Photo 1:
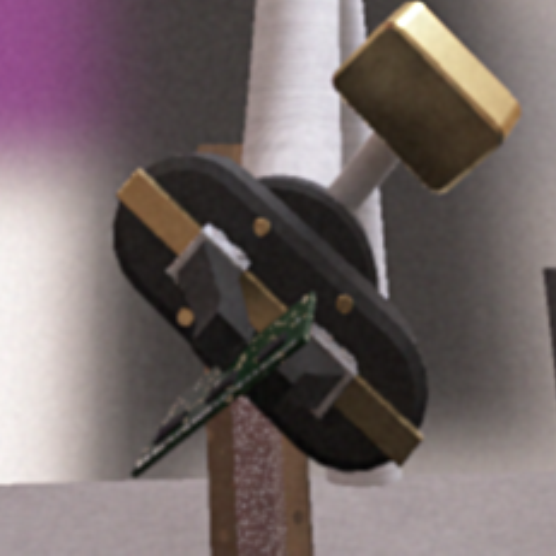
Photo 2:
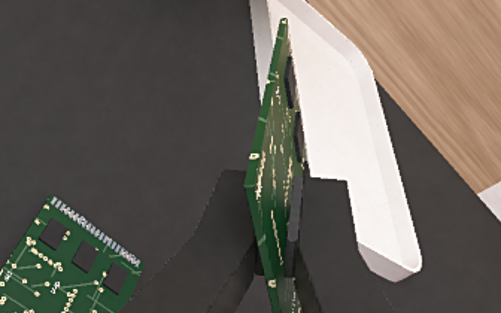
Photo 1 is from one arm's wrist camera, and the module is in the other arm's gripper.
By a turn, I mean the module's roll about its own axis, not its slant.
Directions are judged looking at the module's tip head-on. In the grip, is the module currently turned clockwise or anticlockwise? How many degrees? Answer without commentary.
12 degrees clockwise
